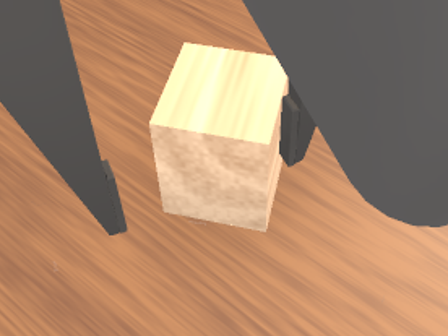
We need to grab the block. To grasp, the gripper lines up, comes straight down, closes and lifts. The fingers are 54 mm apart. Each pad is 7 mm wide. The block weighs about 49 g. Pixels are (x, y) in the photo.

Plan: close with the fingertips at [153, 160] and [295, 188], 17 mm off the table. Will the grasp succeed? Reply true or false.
true
